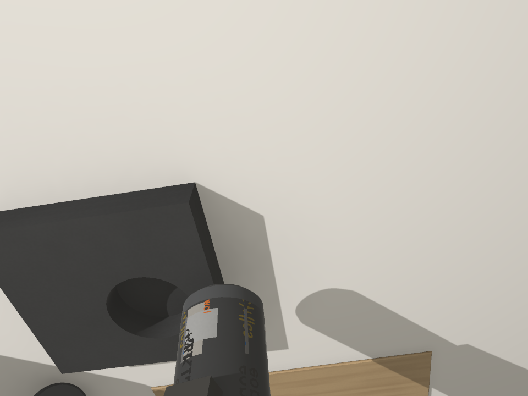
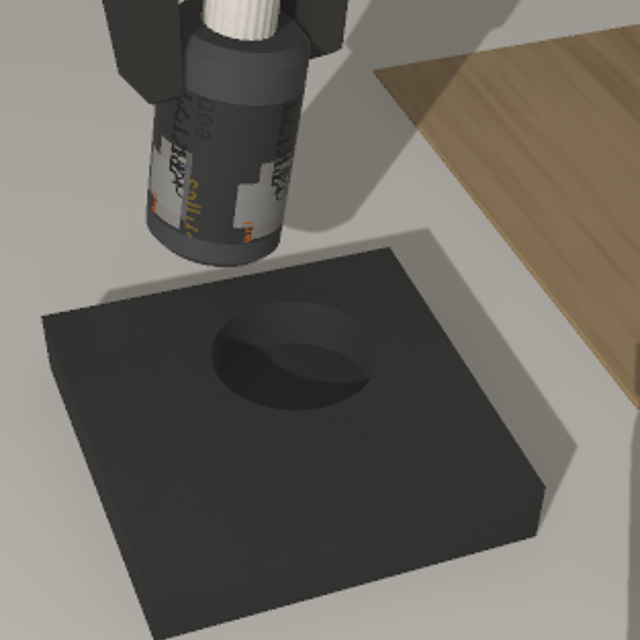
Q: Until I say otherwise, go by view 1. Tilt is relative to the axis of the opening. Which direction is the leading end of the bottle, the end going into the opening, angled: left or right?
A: left
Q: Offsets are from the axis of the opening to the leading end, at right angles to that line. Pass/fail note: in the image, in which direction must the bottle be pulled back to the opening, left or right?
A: Left
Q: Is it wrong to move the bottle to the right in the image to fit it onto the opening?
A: Yes
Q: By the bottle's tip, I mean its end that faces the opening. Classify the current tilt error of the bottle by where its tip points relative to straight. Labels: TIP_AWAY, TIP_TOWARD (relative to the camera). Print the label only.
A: TIP_TOWARD
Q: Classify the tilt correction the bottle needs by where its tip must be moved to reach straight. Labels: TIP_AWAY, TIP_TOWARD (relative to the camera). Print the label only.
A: TIP_AWAY
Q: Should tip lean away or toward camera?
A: away
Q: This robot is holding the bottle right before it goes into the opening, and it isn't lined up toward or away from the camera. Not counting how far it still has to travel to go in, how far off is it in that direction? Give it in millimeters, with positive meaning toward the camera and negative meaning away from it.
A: +17.6 mm
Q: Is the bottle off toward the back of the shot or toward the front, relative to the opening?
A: Toward the front
